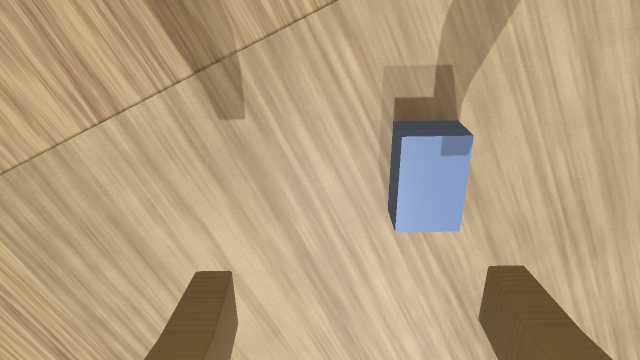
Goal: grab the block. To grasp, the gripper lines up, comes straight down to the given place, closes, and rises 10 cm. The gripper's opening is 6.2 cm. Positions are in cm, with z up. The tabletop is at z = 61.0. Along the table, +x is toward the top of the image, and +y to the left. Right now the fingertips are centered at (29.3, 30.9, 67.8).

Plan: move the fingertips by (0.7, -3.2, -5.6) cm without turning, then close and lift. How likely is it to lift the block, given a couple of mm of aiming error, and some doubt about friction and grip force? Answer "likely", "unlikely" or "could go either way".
likely
